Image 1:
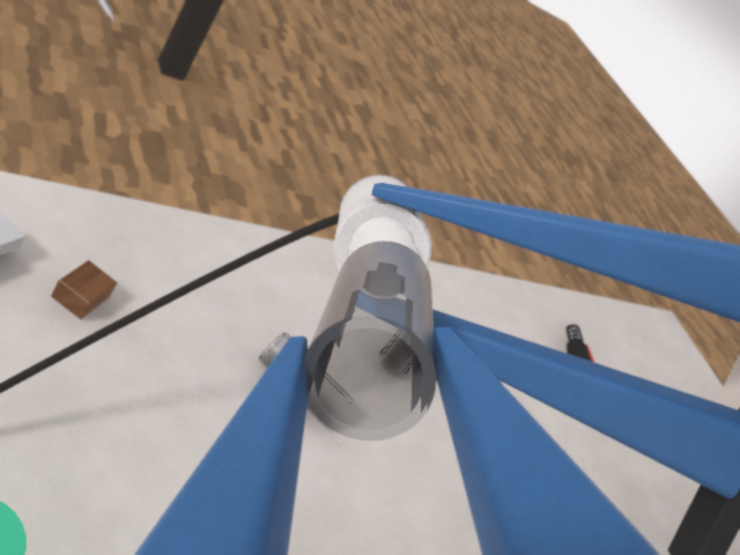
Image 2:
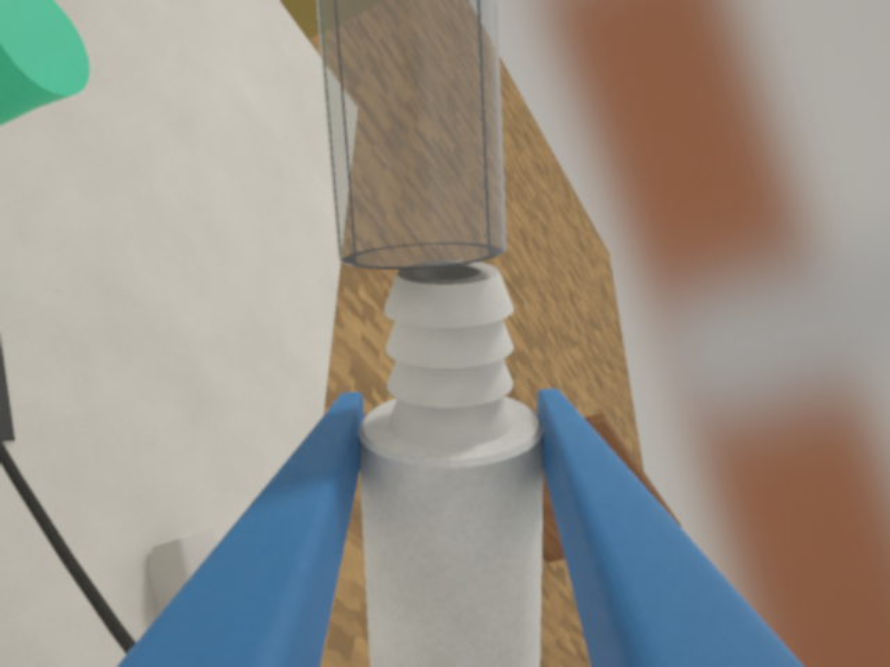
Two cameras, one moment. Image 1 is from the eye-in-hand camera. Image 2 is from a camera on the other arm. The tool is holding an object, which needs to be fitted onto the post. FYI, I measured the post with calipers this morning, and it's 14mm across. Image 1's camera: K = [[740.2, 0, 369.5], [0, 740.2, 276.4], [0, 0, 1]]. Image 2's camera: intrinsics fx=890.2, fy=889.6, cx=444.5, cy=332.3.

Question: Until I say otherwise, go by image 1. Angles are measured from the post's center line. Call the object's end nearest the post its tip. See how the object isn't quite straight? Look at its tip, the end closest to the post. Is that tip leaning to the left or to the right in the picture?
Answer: Right

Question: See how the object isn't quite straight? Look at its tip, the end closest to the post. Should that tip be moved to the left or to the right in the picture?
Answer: Left

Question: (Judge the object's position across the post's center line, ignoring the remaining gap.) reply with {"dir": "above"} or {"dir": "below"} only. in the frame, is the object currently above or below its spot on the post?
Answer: {"dir": "below"}

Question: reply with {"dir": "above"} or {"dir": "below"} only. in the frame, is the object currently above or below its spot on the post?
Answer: {"dir": "below"}
